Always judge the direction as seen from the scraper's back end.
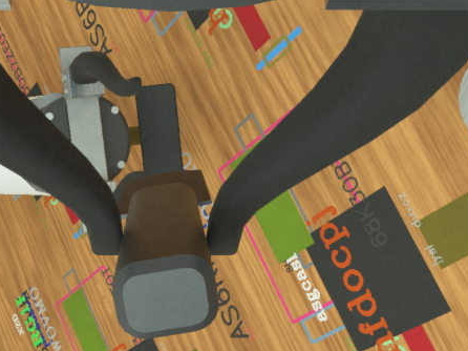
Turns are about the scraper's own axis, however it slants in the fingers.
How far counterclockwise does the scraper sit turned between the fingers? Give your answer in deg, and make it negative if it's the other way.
9.6
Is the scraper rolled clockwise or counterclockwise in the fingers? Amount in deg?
counterclockwise, 9.6 degrees
